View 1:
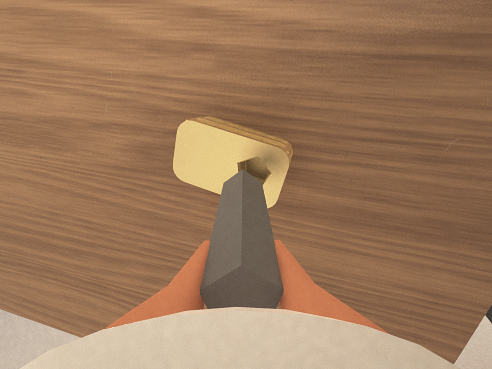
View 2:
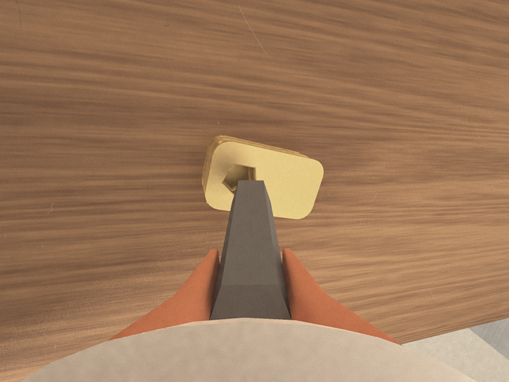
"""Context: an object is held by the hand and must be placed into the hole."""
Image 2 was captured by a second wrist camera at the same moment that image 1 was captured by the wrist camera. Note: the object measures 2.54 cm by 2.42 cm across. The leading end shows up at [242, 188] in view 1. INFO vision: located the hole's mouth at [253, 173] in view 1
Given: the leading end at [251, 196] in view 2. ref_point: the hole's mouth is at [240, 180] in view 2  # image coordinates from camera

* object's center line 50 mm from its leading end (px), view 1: [242, 227]
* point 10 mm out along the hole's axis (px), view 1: [250, 177]
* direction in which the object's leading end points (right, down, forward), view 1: [-0.01, -0.35, 0.94]
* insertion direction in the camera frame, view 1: [0.25, -0.35, 0.90]
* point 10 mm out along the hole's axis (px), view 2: [243, 184]
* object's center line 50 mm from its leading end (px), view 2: [250, 237]
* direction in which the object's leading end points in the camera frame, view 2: [-0.01, -0.35, 0.94]
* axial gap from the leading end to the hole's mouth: 33.0 mm
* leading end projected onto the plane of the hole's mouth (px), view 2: [240, 181]
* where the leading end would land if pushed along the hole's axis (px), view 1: [253, 173]
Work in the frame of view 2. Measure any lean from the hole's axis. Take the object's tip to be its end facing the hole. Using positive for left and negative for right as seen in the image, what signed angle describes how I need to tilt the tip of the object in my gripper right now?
14.9°
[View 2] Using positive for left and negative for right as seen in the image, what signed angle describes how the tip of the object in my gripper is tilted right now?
-14.9°
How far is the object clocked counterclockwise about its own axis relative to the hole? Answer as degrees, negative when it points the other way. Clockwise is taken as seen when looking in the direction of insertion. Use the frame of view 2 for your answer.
15.0
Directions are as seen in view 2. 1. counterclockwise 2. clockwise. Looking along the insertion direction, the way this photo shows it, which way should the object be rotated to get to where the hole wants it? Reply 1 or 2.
2
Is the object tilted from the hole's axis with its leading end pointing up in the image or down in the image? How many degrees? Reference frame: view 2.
up, 0.6 degrees
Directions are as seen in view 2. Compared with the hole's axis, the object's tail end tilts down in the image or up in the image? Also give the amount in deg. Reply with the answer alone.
down, 0.6 degrees
